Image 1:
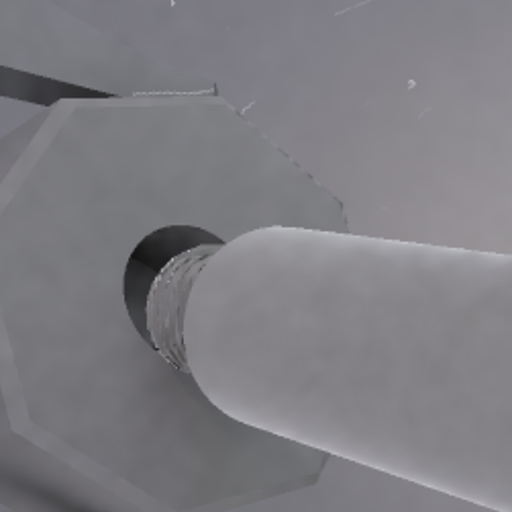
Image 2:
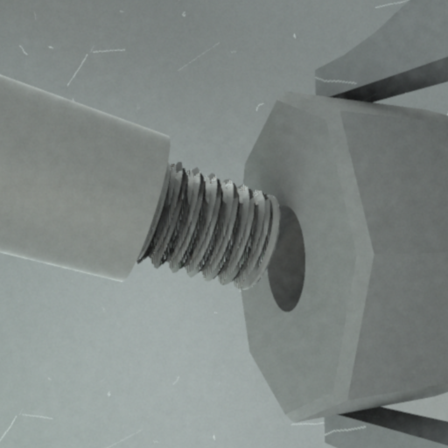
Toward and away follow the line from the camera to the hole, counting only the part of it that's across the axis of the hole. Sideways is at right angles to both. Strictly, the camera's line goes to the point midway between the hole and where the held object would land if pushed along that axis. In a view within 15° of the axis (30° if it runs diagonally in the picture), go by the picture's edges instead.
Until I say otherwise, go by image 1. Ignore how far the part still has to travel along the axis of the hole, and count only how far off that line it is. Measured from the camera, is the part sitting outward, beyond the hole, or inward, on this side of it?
Inward

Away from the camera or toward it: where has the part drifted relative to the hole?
Toward it

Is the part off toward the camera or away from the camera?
toward the camera

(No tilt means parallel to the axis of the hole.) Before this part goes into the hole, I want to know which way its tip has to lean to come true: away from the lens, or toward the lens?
Toward the lens

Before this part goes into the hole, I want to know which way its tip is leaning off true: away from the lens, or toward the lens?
Away from the lens

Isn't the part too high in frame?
No

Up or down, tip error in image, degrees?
Up 13°
